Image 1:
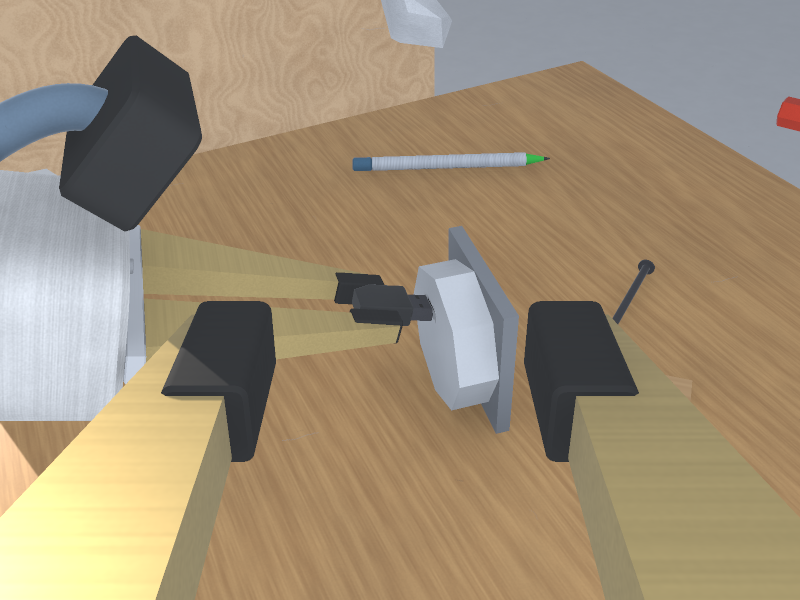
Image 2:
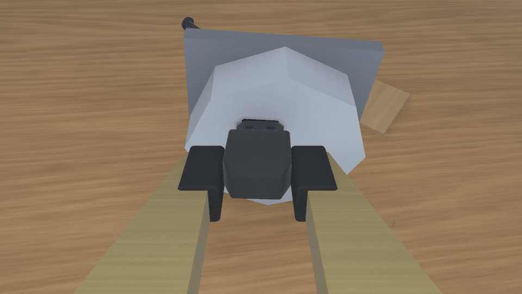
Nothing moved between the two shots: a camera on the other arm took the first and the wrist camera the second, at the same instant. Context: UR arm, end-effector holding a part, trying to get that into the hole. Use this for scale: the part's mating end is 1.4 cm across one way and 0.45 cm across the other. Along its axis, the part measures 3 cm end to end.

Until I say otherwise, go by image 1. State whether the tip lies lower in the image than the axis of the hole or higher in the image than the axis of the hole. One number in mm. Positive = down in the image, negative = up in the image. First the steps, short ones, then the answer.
Tip at (428, 306), hole at (430, 306)
Gap along the axis ≈ 0.8 mm
Pushed straight in, it lands at (430, 306)
Its miss has a component of 0.4 px up in the image
Scale that way ≈ 2.51 px/mm
Offset = 0.4 / 2.51 = 0.2 mm
=> -0.2

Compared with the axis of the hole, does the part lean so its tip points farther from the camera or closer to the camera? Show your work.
If it were straight, the part would be seen about 77° from end-on
It's seen about 70° from end-on
Its back end leans 77 - 70 = 7° closer to the camera, so its tip points farther from the camera
=> Farther

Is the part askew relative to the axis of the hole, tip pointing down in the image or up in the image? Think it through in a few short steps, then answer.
Tip at (428, 306)
20 mm back along its center line: (380, 304)
If it were straight, that would be at (379, 316)
The difference has a component of 11.4 px up in the image
At about 2.55 px/mm, that's 11.4 / 2.55 = 4.5 mm
Its back end leans asin(4.5 / 20) = 13° that way, so its tip points down in the image
=> Down

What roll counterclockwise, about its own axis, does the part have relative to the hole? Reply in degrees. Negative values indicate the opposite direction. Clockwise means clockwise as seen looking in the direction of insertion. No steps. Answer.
+4
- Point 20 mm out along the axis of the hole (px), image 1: (381, 316)
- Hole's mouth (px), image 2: (260, 125)
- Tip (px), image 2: (260, 127)
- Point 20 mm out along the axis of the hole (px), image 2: (260, 177)
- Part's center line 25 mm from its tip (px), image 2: (256, 176)
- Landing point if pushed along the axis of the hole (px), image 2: (260, 125)

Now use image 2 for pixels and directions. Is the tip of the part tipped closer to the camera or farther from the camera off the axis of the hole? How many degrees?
Farther, 14°

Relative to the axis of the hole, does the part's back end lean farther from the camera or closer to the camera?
Closer

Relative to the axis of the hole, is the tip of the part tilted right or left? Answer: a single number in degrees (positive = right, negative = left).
+2

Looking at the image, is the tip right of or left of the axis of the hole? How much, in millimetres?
0.0 mm
